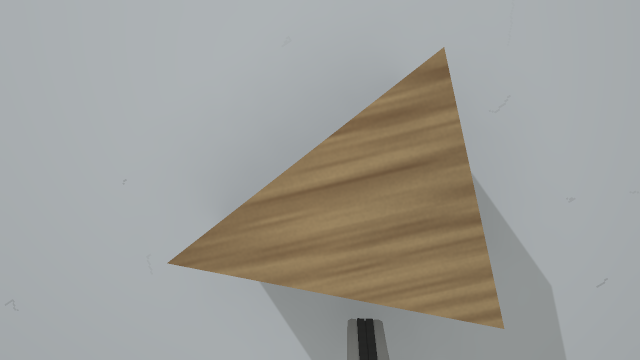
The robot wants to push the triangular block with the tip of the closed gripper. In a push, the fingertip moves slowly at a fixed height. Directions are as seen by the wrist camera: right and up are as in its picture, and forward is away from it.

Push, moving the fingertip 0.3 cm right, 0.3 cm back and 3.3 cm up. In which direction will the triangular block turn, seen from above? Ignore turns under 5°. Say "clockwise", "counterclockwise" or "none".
counterclockwise

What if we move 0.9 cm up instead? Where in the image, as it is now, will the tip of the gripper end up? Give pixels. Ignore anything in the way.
(364, 295)
